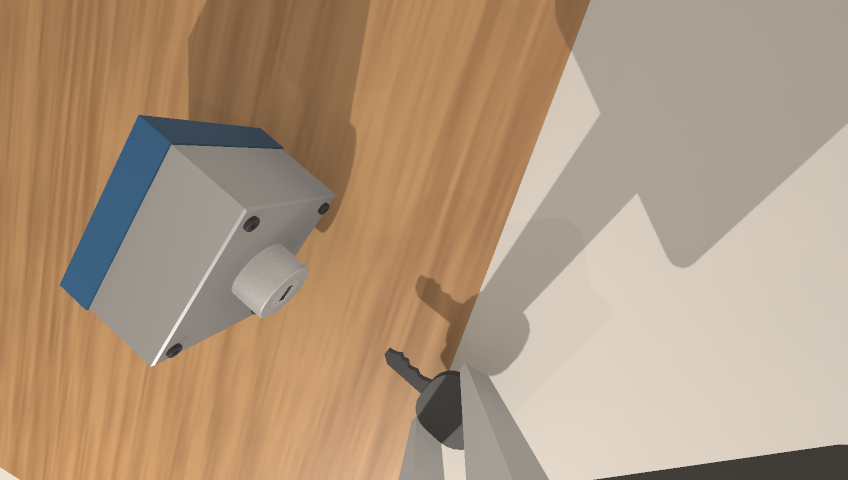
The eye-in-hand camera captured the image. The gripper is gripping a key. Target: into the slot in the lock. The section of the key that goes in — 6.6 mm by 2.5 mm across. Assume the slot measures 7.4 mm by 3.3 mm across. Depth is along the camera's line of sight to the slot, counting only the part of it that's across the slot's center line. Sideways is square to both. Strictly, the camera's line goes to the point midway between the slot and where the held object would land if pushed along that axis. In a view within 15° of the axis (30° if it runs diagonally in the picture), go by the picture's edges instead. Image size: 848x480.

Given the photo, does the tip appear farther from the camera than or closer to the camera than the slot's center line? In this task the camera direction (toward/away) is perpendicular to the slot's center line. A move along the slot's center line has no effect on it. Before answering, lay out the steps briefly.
Tip at [387, 350], slot at [285, 293]
Gap along the axis ≈ 40.2 mm
Pushed straight in, it lands at [305, 278]
Its miss has a component of 4.1 px farther from the camera
Scale that way ≈ 0.7 px/mm
Offset = 4.1 / 0.7 = 5.9 mm
So: Farther

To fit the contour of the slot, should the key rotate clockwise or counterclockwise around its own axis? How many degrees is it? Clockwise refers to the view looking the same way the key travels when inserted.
0°

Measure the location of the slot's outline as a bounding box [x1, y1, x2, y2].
[278, 284, 293, 302]

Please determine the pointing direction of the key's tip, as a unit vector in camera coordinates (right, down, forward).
[-0.76, -0.63, 0.12]

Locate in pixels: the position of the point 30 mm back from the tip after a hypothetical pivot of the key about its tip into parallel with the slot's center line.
[451, 406]
